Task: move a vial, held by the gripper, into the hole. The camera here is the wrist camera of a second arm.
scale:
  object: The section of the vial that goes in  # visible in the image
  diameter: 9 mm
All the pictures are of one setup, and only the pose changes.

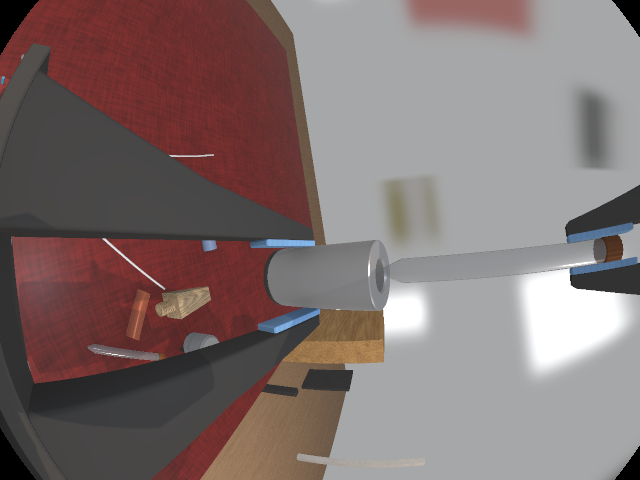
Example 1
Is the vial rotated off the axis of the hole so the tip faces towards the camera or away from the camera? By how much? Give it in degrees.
0 degrees
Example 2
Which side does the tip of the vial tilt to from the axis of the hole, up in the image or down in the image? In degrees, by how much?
0 degrees
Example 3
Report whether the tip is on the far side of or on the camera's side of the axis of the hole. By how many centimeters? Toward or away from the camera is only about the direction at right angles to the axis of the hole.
0.01 cm to the far side
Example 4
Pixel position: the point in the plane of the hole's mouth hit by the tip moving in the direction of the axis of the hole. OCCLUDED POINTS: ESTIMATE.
(381, 271)

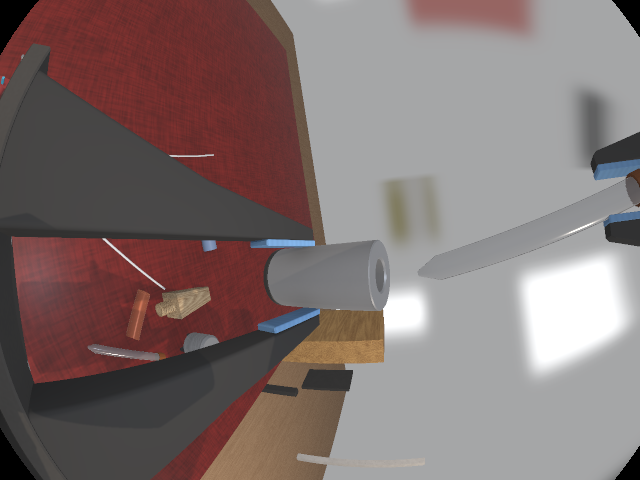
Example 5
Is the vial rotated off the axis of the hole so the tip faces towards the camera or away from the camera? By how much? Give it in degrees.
14 degrees away
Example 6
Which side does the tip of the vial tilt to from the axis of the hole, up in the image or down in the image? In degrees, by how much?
11 degrees down
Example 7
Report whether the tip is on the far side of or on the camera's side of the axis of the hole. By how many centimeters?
0.30 cm to the far side
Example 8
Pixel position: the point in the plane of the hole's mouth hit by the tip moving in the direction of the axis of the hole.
(383, 275)
